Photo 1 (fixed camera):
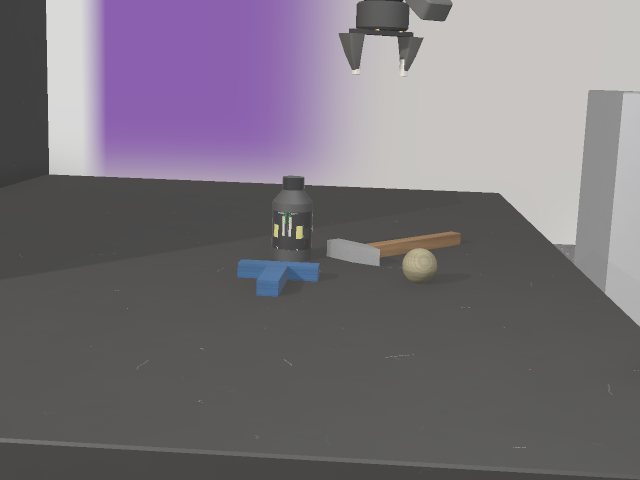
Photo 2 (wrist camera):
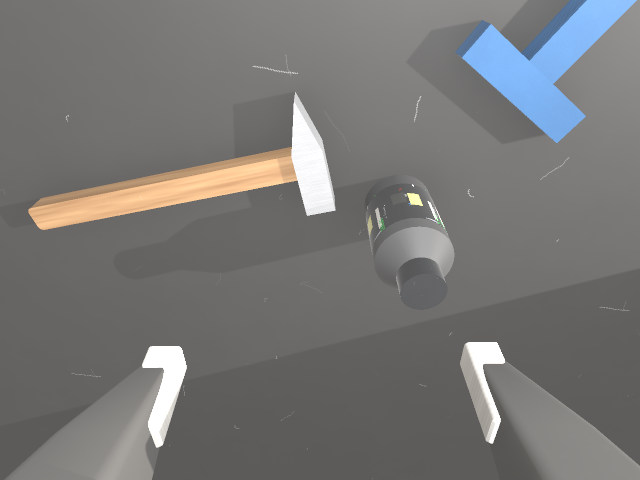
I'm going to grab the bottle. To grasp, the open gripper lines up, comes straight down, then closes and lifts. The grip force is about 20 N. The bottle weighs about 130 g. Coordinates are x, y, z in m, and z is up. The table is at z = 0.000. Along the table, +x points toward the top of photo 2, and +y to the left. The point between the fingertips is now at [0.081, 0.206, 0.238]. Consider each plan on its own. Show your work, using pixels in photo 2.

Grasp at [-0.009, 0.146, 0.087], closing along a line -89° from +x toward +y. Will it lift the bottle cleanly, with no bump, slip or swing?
Open fingertips: [365, 269] and [466, 267]
Their height above the table: 0.087 m
Way in: clear.
The fingers overlap it by 0.019 m from their tips.
Width at the pads: 0.029 m
Once gripped, the pads press on it about 25° from head-on.
Weight: about 130 g
Center of mass: [406, 235], 0.004 m horizontally from the middle of where it's gripped
The pads can hold that.
Answer: Yes.

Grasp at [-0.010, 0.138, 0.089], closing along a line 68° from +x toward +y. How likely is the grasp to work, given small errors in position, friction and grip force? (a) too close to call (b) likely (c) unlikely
Open fingertips: [383, 256] and [472, 286]
Their height above the table: 0.089 m
Way in: clear.
The fingers overlap it by 0.017 m from their tips.
Width at the pads: 0.028 m
Once gripped, the pads press on it about 10° from head-on.
Weight: about 130 g
Center of mass: [406, 235], 0.005 m horizontally from the middle of where it's gripped
The pads can hold that.
Answer: b
